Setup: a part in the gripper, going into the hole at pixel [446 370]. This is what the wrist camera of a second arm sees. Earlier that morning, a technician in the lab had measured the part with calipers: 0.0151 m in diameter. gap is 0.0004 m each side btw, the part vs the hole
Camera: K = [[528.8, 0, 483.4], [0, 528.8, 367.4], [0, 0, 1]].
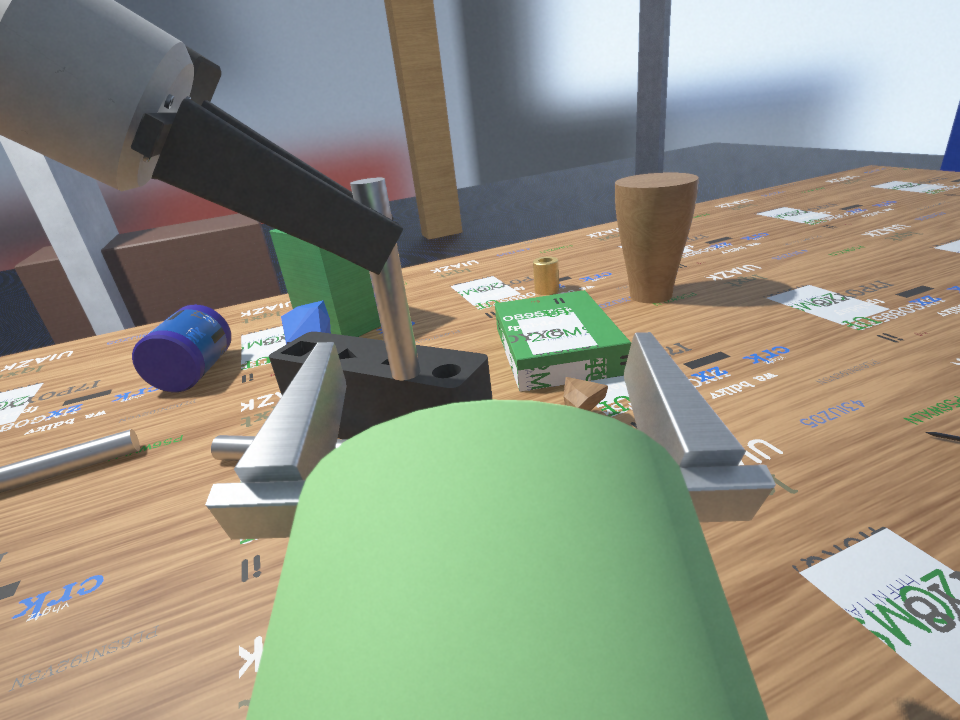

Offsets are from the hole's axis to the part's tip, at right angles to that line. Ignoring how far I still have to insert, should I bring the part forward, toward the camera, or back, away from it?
I should bring it back.
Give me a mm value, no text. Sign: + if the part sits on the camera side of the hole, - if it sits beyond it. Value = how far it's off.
3.1
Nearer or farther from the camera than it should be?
nearer
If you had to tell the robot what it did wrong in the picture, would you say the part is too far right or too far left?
I'd say it's too far left.
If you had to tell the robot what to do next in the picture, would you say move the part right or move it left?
I'd say move it right.
